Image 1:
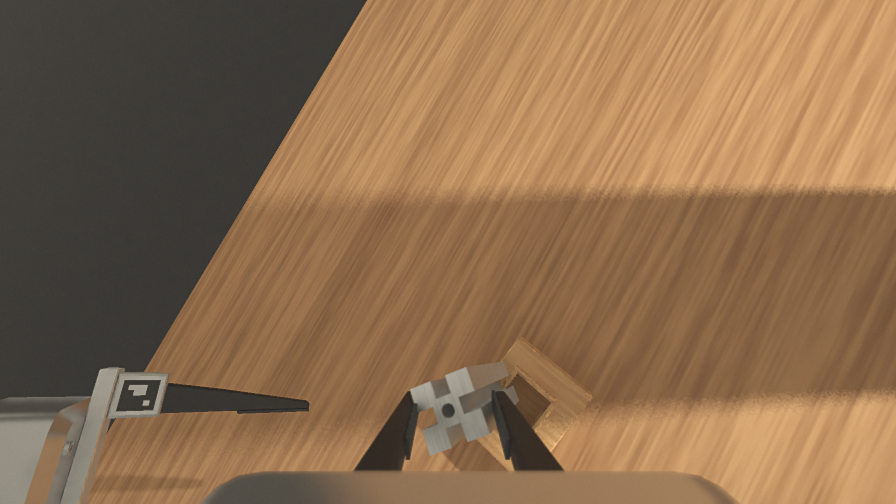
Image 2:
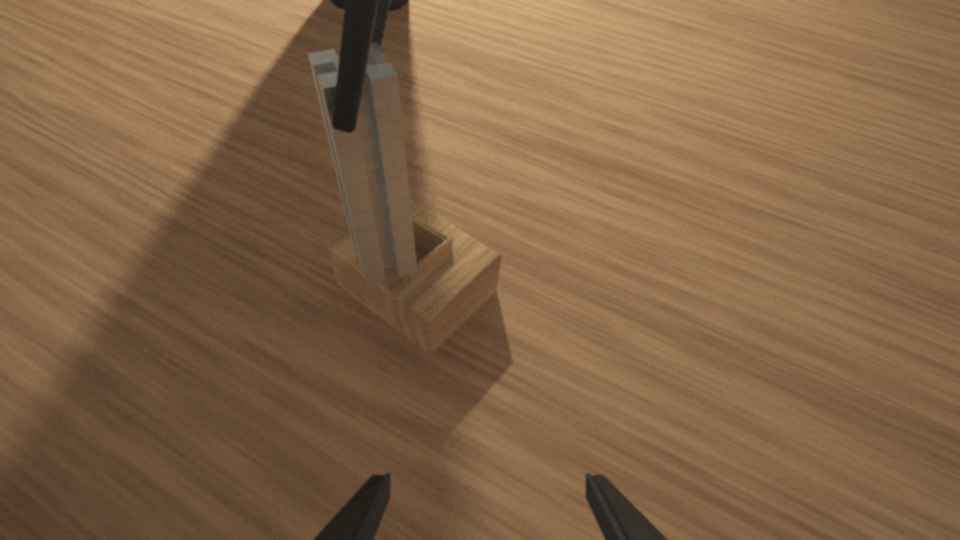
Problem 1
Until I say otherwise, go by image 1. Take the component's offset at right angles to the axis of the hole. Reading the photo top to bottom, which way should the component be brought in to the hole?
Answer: Toward the bottom
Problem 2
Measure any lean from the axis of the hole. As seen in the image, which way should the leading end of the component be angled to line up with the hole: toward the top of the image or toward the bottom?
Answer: top
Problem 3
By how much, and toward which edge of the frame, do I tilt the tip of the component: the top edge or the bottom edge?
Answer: 3° toward the top edge
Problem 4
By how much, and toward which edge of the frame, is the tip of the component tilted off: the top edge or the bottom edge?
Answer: 3° toward the bottom edge
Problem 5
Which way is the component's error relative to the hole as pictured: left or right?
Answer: Left
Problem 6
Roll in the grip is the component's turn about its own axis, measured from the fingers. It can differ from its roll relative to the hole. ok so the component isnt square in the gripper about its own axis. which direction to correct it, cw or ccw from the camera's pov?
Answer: cw
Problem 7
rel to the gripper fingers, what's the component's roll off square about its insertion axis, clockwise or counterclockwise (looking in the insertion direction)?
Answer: counterclockwise
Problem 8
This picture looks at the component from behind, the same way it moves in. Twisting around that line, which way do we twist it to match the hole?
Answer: Counterclockwise.
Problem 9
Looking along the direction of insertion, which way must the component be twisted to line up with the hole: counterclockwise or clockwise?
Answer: counterclockwise
